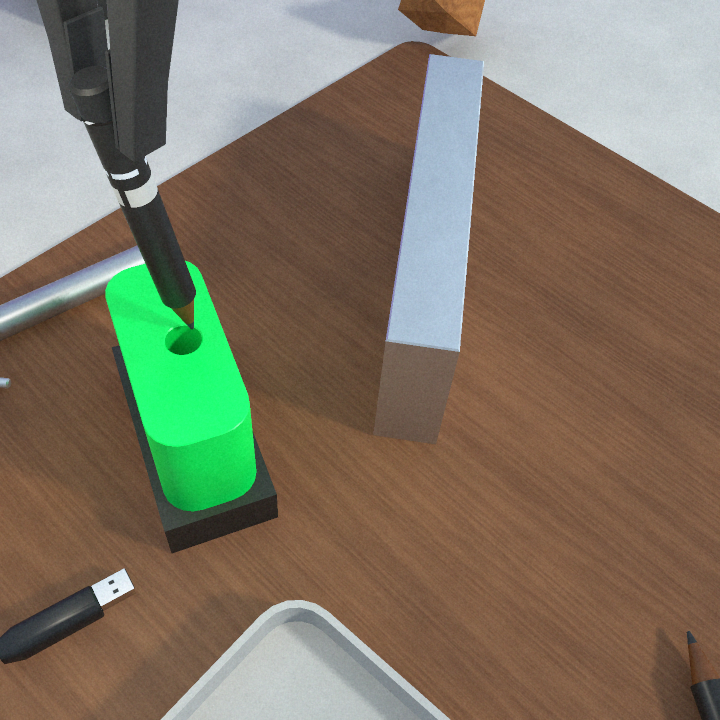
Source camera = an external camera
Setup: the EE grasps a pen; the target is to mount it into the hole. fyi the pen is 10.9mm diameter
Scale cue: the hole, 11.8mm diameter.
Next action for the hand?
Swing the pen's back end 8° to the right, pivoting on its lower end. Shift the pen 3.5 mm to the left and 2.6 mm nearer to the camera. Then slide it straight in.
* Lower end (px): (192, 328)
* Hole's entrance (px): (183, 339)
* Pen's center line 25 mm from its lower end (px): (171, 277)
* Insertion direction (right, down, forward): [-0.05, 0.59, 0.81]
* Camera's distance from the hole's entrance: 27.1 cm
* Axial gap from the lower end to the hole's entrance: 1.6 mm
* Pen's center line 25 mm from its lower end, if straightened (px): (183, 276)
